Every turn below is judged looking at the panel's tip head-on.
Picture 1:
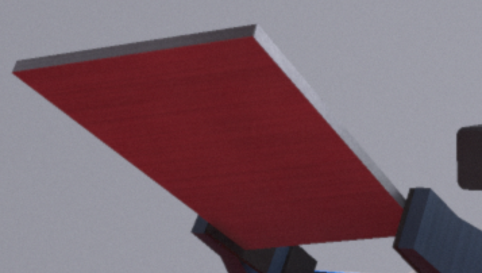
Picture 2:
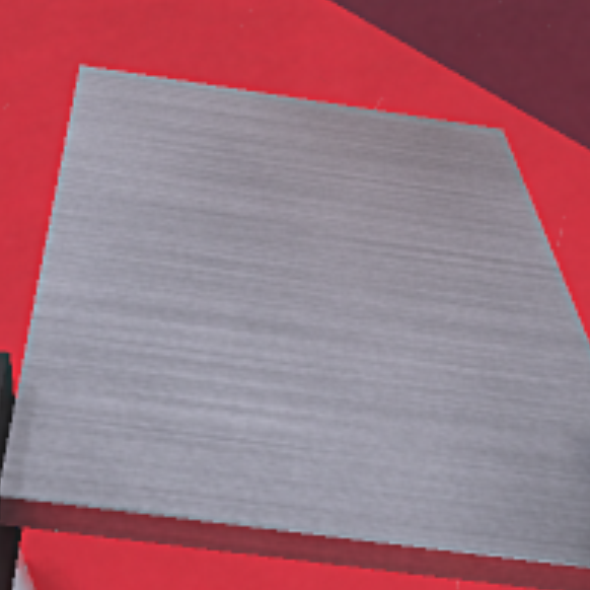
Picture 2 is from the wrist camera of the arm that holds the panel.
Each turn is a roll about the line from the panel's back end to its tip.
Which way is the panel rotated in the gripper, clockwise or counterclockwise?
counterclockwise
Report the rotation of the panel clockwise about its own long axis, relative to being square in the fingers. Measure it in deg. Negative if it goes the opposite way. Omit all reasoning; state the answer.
-9
